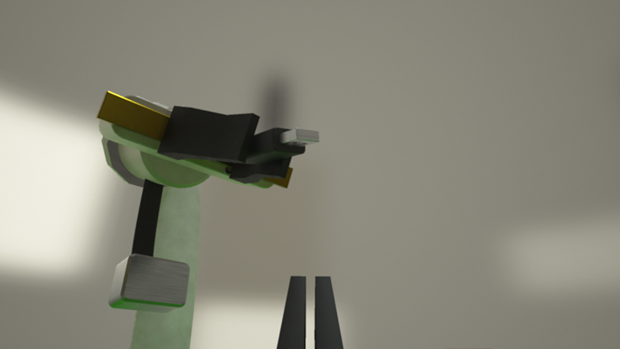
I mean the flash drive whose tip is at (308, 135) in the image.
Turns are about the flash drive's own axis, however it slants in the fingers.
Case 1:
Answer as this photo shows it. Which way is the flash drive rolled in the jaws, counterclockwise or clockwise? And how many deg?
counterclockwise, 16°
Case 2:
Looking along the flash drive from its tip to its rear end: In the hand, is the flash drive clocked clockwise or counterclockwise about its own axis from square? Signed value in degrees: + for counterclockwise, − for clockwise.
16
